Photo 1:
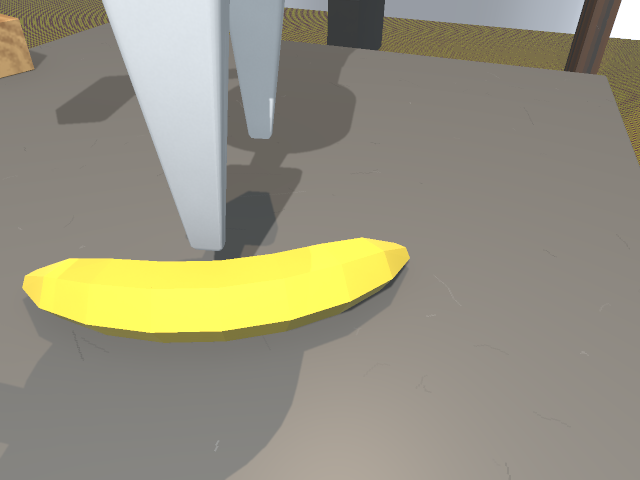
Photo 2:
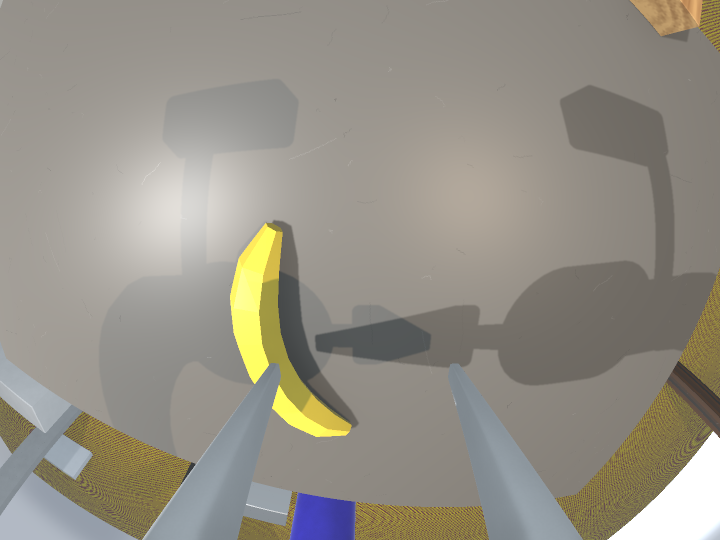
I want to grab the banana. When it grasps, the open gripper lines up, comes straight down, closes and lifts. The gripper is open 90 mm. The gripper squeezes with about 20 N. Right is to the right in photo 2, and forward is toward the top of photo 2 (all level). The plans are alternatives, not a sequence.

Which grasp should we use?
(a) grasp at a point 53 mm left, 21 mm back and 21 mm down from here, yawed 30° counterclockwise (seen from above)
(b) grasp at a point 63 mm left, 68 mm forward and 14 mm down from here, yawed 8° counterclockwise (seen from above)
(a)
